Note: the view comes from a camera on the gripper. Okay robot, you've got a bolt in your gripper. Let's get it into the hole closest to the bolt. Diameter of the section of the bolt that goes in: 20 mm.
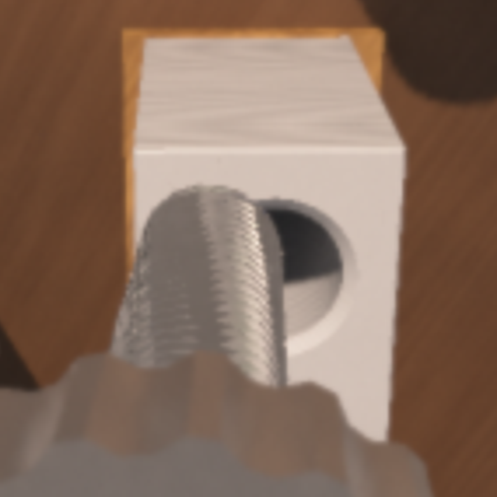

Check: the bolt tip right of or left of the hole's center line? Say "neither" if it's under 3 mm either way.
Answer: left

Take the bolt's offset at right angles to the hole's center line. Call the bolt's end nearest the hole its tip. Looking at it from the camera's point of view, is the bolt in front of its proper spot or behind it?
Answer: front

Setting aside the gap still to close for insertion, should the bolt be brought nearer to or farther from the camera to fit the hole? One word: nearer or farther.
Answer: farther

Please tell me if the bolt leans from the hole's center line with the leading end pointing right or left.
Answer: right

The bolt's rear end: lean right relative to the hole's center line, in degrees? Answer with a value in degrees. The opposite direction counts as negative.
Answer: -3

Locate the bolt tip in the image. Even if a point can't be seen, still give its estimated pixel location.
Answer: (209, 252)

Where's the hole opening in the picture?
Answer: (273, 280)

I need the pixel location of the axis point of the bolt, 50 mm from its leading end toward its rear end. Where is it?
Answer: (194, 393)

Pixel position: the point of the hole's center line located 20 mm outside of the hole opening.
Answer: (281, 331)

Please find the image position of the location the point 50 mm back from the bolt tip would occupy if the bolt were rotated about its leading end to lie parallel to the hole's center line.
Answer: (217, 408)

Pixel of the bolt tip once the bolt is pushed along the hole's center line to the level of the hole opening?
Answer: (208, 220)
